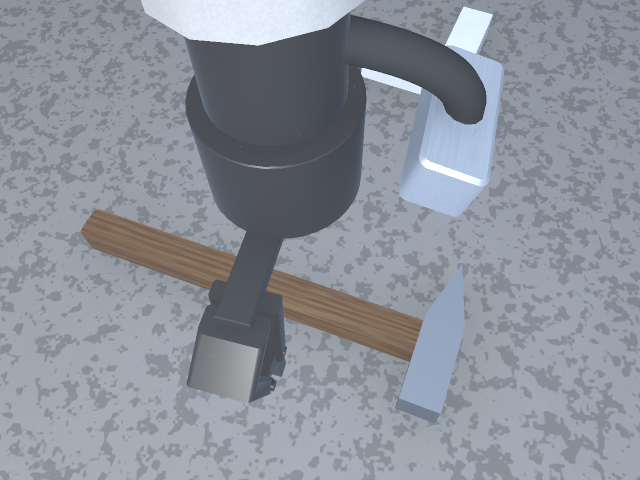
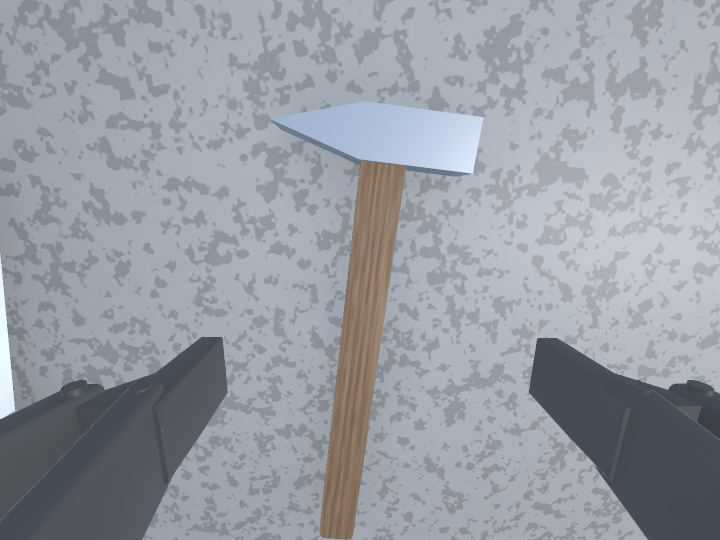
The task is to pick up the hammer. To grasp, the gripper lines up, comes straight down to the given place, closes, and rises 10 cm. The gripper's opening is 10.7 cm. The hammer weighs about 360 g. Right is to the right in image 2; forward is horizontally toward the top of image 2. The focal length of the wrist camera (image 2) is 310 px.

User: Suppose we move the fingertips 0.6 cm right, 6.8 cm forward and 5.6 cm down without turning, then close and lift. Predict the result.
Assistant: It's held firmly, and lifts cleanly.

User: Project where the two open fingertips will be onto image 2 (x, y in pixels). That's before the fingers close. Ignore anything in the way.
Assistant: (271, 170) and (497, 174)

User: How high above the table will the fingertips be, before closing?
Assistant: 1.5 cm

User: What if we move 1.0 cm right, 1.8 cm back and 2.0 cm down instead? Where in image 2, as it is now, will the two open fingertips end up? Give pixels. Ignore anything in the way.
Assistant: (273, 378) and (524, 378)

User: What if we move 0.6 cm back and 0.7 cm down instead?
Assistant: (234, 371) and (519, 371)
